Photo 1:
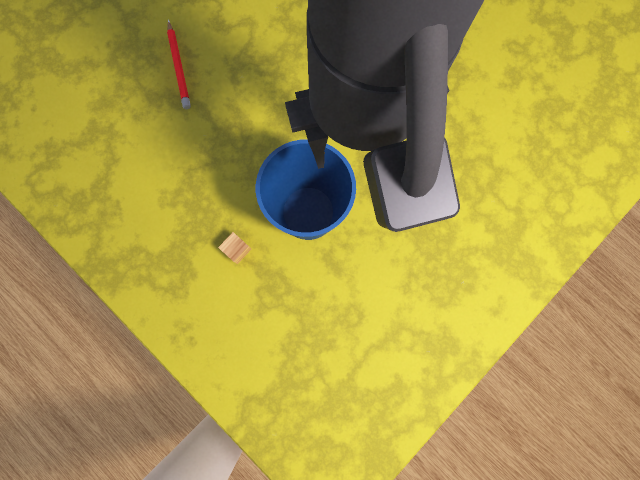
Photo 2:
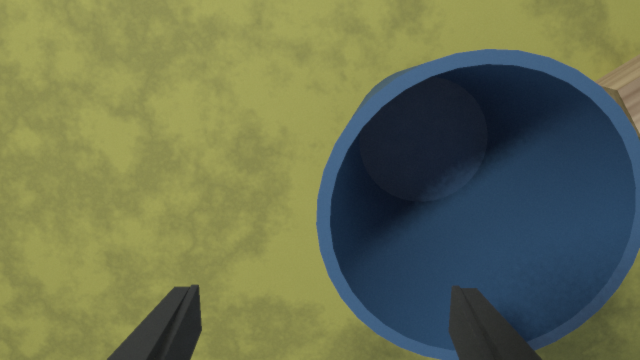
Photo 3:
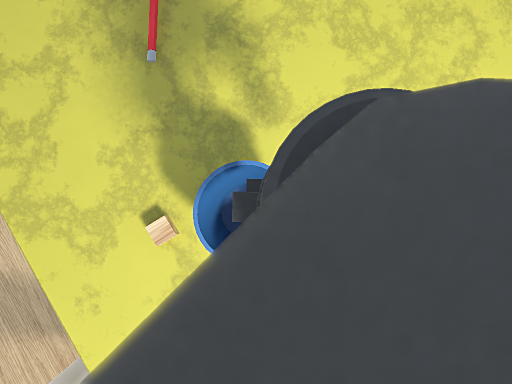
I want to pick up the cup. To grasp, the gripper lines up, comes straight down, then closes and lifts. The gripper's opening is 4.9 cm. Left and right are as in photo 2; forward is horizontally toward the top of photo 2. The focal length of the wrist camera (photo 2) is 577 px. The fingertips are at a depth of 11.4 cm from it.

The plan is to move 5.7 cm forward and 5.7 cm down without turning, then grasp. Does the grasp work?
No.
